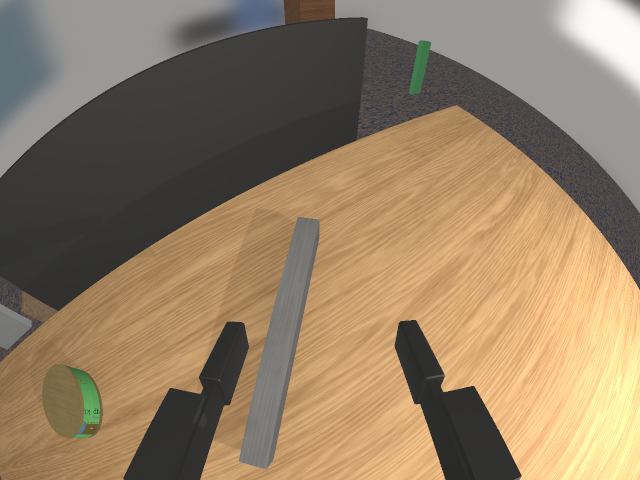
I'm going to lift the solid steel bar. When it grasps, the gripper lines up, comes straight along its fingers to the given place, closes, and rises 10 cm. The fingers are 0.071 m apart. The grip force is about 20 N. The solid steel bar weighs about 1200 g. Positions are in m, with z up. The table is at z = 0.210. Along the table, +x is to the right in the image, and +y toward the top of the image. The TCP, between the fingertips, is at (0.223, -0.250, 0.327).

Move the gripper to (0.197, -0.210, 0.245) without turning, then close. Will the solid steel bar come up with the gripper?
No

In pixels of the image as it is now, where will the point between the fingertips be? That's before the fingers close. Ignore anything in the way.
(289, 307)

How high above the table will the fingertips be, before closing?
0.035 m
